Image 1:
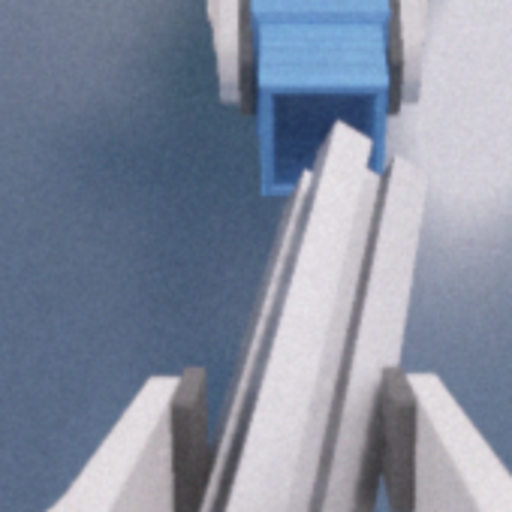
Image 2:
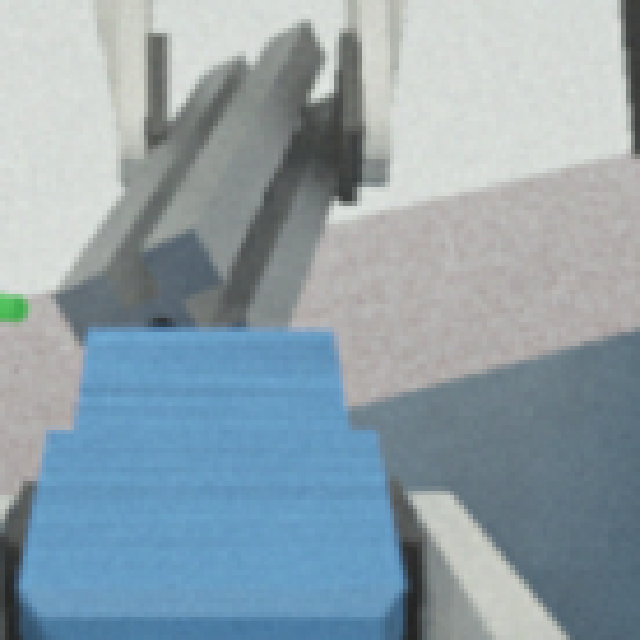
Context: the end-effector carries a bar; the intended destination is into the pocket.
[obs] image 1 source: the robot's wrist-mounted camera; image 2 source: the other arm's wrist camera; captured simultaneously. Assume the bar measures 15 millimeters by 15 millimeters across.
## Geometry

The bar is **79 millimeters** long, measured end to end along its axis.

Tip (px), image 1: [356, 186]
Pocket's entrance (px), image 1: [323, 143]
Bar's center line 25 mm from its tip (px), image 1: [332, 288]
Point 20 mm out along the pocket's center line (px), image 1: [326, 214]
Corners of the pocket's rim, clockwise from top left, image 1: [271, 96], [376, 96], [371, 187], [273, 187]
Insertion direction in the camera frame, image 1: [-0.03, -0.69, 0.72]
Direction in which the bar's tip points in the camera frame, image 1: [0.14, -0.68, 0.72]
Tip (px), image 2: [161, 334]
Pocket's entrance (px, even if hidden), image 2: [211, 439]
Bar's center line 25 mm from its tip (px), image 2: [209, 241]
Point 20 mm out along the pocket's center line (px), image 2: [211, 345]
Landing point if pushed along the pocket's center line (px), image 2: [157, 411]
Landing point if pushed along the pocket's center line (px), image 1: [352, 128]
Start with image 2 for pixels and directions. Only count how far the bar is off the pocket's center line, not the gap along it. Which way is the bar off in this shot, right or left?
It's off to the left.
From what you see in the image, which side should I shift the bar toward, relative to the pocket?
The right
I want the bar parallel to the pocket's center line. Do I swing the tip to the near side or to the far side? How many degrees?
1° to the near side
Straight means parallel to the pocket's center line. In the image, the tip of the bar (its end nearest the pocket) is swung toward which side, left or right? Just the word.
left
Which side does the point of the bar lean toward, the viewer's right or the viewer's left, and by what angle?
The viewer's left, 10°
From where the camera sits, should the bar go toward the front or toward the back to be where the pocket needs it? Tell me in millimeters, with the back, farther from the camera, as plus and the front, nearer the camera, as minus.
+2.4 mm
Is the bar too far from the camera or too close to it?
Too close to the camera, by 2.4 mm.
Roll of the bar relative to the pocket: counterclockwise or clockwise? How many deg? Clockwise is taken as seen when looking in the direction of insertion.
29° clockwise
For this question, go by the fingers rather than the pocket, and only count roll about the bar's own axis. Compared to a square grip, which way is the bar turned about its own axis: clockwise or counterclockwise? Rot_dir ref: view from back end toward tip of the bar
Clockwise
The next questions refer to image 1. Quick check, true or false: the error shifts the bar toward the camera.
True
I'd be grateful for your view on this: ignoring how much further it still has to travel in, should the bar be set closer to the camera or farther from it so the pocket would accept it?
farther
